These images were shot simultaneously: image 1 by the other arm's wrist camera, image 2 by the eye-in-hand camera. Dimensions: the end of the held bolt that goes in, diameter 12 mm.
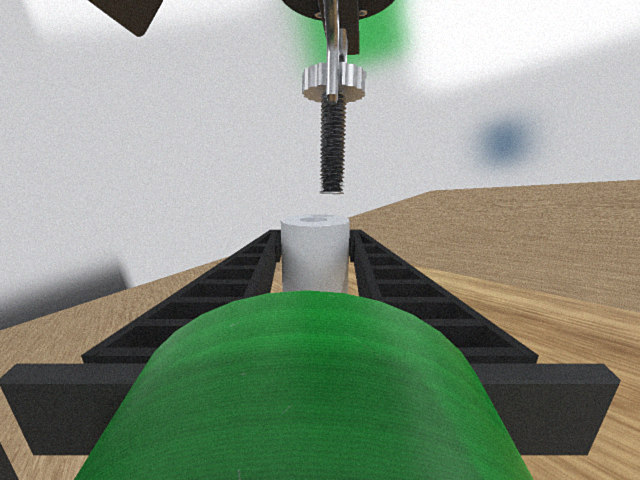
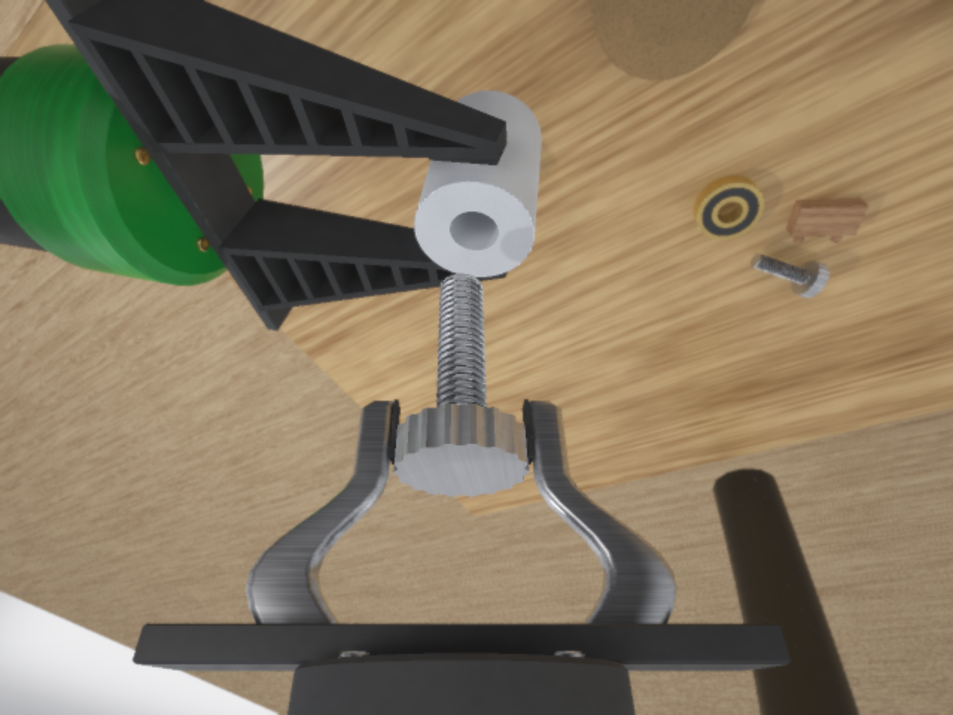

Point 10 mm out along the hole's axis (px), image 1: (313, 198)
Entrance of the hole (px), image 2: (474, 231)
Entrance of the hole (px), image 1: (313, 219)
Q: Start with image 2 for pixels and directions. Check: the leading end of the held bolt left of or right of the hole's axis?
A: Left
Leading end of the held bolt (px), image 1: (331, 193)
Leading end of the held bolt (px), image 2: (461, 287)
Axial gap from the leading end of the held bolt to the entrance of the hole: 12.6 mm
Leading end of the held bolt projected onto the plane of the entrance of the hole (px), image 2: (467, 255)
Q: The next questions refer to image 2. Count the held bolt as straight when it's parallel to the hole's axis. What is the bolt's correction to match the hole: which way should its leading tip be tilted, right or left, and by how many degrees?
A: Right, 7 degrees
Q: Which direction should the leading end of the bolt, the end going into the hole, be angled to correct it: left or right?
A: right
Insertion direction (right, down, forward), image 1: [0.00, 0.97, 0.23]
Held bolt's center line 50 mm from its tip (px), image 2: (461, 458)
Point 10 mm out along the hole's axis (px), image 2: (469, 257)
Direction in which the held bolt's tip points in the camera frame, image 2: [0.00, -0.82, 0.57]
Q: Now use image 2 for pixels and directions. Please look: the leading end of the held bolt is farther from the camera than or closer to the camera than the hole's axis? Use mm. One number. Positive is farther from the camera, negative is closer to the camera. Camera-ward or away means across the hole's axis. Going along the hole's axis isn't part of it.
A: 9.1
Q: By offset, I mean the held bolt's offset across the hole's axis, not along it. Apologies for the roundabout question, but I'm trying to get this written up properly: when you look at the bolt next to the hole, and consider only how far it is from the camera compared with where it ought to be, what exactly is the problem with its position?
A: It's too far from the camera
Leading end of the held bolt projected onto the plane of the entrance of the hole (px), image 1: (331, 220)
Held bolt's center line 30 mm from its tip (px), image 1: (333, 127)
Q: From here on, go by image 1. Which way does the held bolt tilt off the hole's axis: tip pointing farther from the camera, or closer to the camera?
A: Closer
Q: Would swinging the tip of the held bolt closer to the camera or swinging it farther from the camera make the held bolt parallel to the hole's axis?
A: Farther
